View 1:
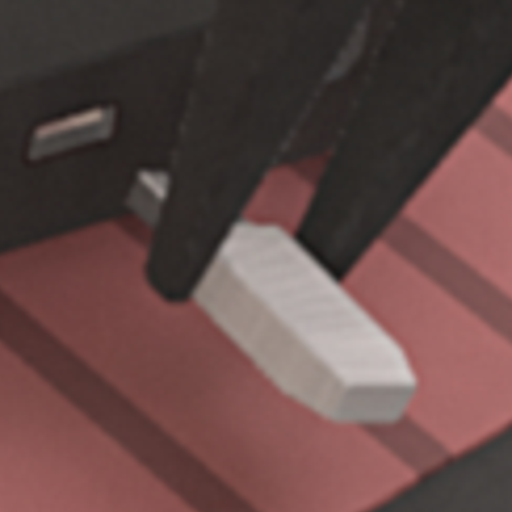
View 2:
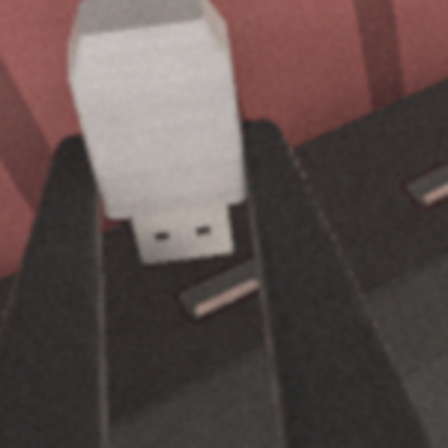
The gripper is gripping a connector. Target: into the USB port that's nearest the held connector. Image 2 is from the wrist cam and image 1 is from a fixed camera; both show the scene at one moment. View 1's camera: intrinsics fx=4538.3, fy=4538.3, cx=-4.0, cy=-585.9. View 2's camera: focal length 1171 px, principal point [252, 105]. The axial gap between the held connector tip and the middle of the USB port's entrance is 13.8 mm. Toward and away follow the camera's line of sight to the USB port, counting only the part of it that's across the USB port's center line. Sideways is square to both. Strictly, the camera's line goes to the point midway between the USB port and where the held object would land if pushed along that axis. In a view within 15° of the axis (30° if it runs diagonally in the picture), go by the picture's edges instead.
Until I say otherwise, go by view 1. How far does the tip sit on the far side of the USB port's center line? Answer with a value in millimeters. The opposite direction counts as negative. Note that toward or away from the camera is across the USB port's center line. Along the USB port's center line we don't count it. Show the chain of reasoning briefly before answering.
View 1: tip at [164, 189], USB port at [71, 133]
View 2: tip at [186, 244], USB port at [224, 288]
Let g be the gap along the axis, d the offset away from view 1's camera, and s the offset to the right in view 1
s ≈ 4.1 mm
In view 1 it looks 12.9 mm out along the axis: 0.8 g + 0.6 d = 12.9
In view 2 it looks -4.5 mm across the axis (right is positive): -0.89 d - 0.45 s = -4.5
Solving: g = 13.9 mm, d = 3.0 mm
=> +3.0

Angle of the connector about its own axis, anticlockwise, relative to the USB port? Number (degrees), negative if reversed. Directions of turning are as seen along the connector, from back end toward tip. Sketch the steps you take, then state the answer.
Across its tip, its midline runs from [156, 203] to [172, 174]
Matched to the USB port, that would run from [161, 202] to [167, 175]
So it's rolled about 24° clockwise
=> -24

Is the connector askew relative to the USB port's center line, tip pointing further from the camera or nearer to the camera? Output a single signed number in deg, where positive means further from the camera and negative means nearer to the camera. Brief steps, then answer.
Tip at [164, 189]
30 mm back along its center line: [310, 337]
If it were straight, that would be at [299, 341]
The difference has a component of 4.5 px further from the camera
At about 4.6 px/mm, that's 4.5 / 4.6 = 1.0 mm
Its back end leans asin(1.0 / 30) = 2° that way, so its tip points nearer to the camera
=> -2

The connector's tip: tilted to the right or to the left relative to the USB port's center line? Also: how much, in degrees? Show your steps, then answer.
Tip at [164, 189]
30 mm back along its center line: [310, 337]
If it were straight, that would be at [299, 341]
The difference has a component of 10.9 px to the right
At about 8.3 px/mm, that's 10.9 / 8.3 = 1.3 mm
Its back end leans asin(1.3 / 30) = 2° that way, so its tip points to the left
=> 2 degrees left
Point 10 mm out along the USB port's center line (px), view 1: [114, 181]
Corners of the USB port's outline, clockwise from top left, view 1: [33, 130], [115, 105], [109, 135], [28, 160]
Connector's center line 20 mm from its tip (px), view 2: [167, 147]
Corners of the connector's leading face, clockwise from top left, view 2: [140, 237], [230, 225], [233, 252], [142, 265]
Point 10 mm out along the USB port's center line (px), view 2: [221, 245]
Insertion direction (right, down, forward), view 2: [0.03, 0.69, 0.72]
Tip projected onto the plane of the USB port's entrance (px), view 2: [193, 304]
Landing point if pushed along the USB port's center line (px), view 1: [105, 122]
